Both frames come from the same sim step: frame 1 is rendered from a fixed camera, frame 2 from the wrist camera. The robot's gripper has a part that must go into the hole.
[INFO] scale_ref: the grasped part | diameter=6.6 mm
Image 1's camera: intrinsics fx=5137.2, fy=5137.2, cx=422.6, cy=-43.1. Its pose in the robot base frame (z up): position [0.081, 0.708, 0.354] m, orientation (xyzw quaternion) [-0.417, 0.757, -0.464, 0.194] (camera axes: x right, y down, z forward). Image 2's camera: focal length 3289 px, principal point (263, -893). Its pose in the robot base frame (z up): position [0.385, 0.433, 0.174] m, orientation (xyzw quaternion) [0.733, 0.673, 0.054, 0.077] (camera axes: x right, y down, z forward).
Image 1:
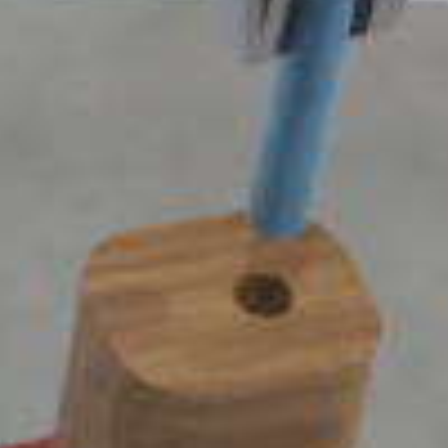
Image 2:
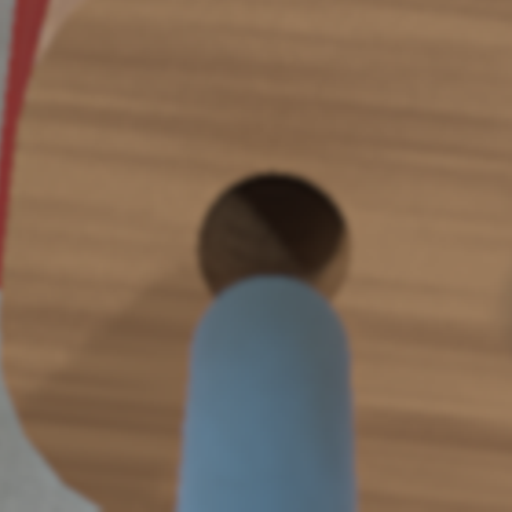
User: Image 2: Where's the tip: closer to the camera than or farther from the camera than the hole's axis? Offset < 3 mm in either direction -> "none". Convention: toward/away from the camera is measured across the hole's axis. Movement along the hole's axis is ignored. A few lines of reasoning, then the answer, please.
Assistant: Image 2: tip at (271, 356), hole at (274, 248)
Image 1: tip at (275, 218), hole at (262, 295)
Let g be the gap along the axis, d the offset away from image 2's camera, and s the offset to the right in image 2
s ≈ -0.1 mm
In image 2 it looks 4.3 mm out along the axis: 0.32 g + 0.95 d = 4.3
In image 1 it looks 8.5 mm out along the axis: 0.73 g + 0.56 d - 0.4 s = 8.5
Solving: g = 10.9 mm, d = 0.8 mm
Answer: none
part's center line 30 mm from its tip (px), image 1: (320, 14)
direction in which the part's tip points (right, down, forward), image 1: [-0.18, 0.75, 0.63]
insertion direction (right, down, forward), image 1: [-0.17, 0.76, 0.63]
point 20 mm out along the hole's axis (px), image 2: (273, 424)
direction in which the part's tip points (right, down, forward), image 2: [0.01, 0.01, 1.00]
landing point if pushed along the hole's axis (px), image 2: (271, 265)
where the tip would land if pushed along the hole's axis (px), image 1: (260, 290)
